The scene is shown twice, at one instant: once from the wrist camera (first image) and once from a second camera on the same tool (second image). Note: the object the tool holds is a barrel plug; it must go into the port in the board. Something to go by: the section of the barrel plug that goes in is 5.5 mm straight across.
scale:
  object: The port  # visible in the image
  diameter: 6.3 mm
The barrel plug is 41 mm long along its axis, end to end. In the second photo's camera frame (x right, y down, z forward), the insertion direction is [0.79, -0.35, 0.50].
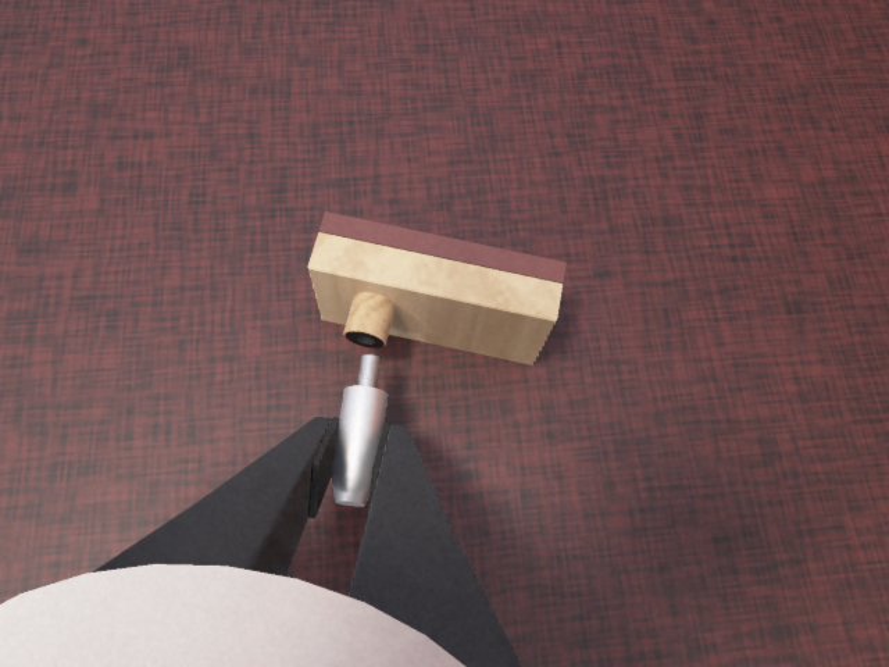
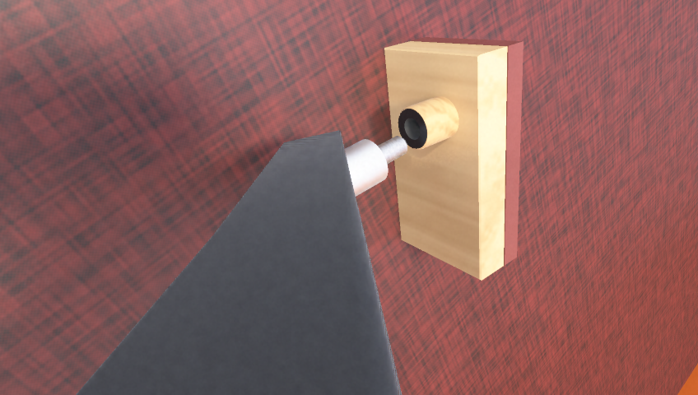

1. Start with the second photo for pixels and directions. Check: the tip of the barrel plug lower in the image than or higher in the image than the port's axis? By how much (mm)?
lower, 3 mm
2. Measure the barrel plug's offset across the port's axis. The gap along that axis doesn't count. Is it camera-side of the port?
No.
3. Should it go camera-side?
Yes.
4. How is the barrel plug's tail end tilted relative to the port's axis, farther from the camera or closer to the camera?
farther
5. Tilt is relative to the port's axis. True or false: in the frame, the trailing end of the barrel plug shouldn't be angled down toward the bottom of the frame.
True
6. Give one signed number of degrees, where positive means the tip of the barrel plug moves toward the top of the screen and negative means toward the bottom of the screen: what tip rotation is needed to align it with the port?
-6
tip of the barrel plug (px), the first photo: [371, 355]
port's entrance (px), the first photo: [364, 339]
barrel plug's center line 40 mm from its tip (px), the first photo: [350, 499]
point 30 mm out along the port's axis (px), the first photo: [337, 441]
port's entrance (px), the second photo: [412, 128]
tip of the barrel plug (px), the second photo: [402, 143]
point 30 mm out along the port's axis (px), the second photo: [323, 162]
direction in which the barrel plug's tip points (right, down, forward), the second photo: [0.77, -0.44, 0.45]
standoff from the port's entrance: 4 mm
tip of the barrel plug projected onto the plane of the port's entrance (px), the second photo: [413, 139]
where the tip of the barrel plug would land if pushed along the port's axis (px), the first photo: [375, 341]
